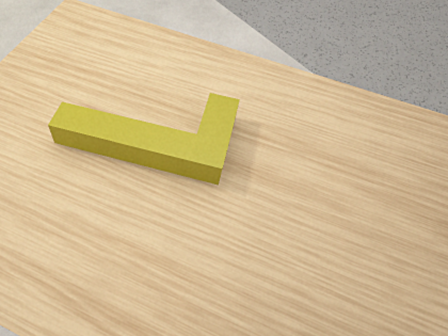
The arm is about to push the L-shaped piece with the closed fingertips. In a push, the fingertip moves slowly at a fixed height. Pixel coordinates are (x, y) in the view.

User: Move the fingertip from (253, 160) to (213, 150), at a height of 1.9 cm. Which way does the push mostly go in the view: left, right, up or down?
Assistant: left

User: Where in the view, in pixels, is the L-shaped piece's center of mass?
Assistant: (158, 138)

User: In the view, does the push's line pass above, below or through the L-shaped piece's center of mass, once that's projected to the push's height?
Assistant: Through it

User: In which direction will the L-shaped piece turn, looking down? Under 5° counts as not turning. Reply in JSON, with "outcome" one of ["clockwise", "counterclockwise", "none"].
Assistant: {"outcome": "none"}
